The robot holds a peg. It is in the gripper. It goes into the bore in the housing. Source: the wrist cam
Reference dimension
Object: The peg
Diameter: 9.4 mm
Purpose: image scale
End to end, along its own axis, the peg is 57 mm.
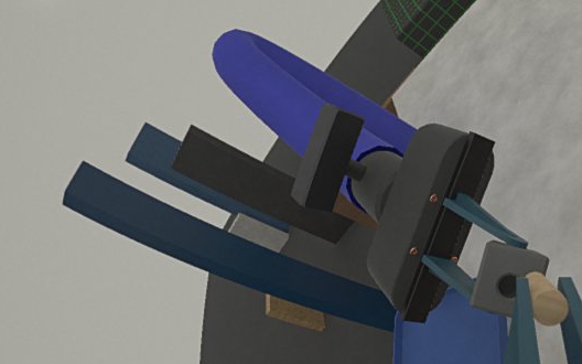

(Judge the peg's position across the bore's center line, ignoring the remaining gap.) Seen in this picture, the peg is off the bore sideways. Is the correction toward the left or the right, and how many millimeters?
Toward the left, 9 mm
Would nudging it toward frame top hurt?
Yes
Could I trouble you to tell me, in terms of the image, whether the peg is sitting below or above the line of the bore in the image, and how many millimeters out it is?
Above, 3 mm
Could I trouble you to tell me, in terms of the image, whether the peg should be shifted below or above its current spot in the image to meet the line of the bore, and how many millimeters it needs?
Below, 3 mm
